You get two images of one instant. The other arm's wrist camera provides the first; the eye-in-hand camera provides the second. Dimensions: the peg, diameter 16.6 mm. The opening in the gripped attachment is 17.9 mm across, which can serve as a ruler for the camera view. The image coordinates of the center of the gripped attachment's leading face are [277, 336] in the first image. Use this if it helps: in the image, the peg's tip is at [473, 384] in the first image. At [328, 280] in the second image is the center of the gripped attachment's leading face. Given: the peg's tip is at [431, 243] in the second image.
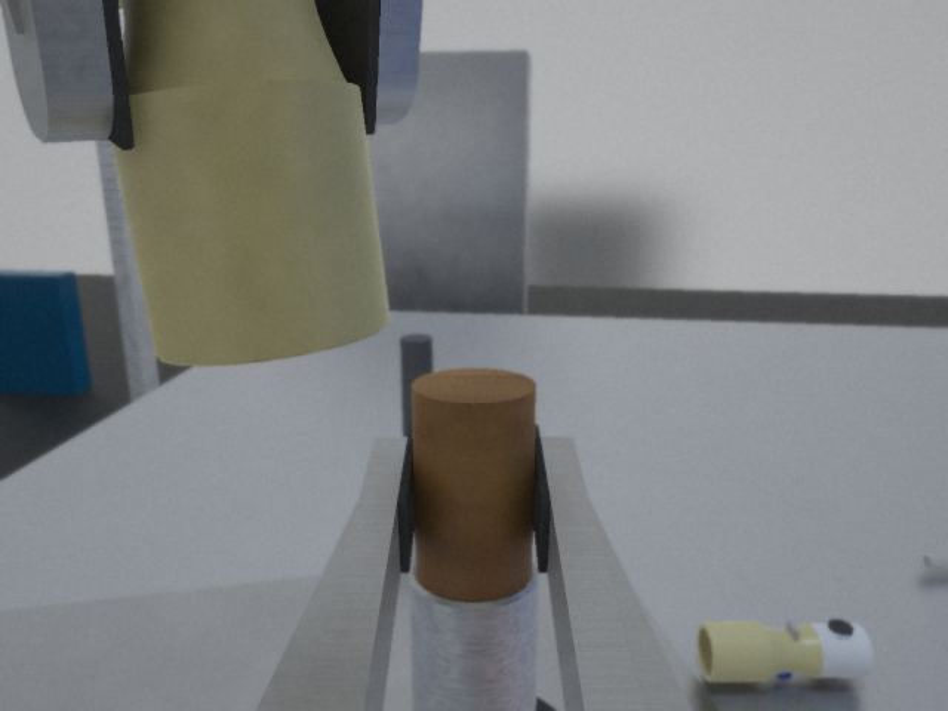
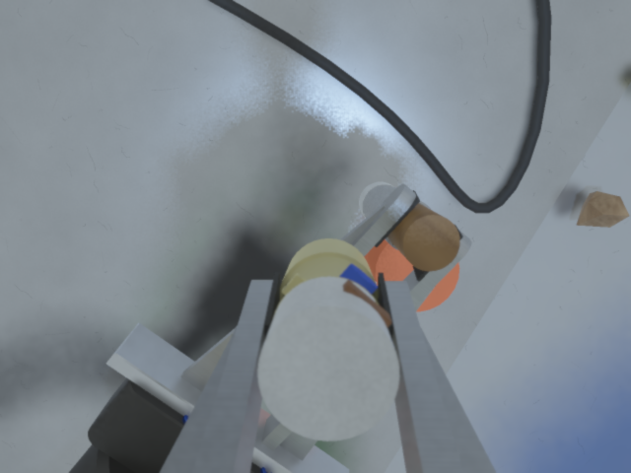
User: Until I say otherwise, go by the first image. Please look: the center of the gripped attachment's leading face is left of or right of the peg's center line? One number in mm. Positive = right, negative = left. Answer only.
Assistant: -22.0

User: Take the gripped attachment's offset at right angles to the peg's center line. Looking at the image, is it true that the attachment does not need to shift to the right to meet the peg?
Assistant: No

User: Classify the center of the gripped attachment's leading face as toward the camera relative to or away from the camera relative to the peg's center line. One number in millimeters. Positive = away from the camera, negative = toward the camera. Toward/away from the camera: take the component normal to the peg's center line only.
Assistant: -22.2

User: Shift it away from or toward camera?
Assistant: Away

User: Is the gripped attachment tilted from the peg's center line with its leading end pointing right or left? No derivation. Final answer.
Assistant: right

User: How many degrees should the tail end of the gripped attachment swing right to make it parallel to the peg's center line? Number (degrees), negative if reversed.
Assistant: 6

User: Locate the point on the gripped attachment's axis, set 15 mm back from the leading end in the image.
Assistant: [250, 180]

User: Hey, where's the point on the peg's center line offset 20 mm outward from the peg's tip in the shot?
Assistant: [473, 232]

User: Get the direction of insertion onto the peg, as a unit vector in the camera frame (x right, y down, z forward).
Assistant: [0.00, 0.97, 0.25]

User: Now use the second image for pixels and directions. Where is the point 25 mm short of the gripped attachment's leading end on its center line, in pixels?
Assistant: [328, 305]

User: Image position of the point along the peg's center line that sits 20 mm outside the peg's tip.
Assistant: [453, 260]

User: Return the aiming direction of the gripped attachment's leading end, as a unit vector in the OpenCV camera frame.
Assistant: [0.03, -0.13, 0.99]

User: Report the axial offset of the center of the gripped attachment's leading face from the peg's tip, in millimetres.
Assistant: 12.1 mm

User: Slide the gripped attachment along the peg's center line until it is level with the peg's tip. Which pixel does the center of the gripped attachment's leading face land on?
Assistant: [325, 268]

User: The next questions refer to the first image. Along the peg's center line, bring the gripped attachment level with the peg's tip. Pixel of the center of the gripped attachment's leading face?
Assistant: [284, 452]

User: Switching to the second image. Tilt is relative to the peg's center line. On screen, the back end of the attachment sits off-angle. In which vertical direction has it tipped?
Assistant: Up

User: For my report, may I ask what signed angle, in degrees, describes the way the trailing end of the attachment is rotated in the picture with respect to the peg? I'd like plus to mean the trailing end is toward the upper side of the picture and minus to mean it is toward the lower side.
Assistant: +4°

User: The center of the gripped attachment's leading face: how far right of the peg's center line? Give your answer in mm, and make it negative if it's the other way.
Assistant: -30.5
